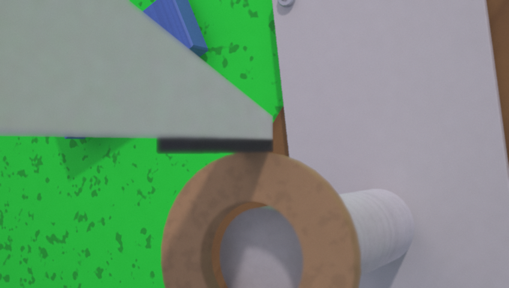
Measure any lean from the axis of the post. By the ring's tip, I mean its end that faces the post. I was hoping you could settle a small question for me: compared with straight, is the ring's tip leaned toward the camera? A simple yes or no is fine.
No
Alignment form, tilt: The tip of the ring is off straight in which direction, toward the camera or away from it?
The tip is off straight by 6° away from the camera.
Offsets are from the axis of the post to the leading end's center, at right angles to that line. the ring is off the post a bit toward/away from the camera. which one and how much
toward, 1 mm
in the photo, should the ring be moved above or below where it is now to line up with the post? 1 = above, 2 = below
2
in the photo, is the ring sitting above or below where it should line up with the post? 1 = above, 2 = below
1
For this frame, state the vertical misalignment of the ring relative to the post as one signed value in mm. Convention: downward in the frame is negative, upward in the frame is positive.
+1 mm
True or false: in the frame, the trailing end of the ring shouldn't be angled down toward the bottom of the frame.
False
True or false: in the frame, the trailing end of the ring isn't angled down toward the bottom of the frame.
True
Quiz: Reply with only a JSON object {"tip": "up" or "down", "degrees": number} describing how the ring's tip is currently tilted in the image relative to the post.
{"tip": "down", "degrees": 3}
